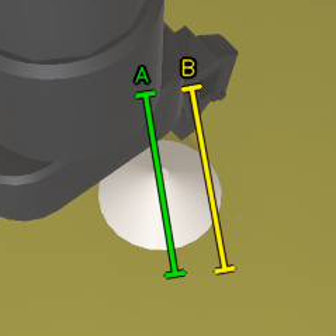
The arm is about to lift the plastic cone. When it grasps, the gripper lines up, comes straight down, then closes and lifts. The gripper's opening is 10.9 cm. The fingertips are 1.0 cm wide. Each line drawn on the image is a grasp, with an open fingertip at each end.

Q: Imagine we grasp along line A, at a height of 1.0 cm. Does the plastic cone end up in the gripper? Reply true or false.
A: false
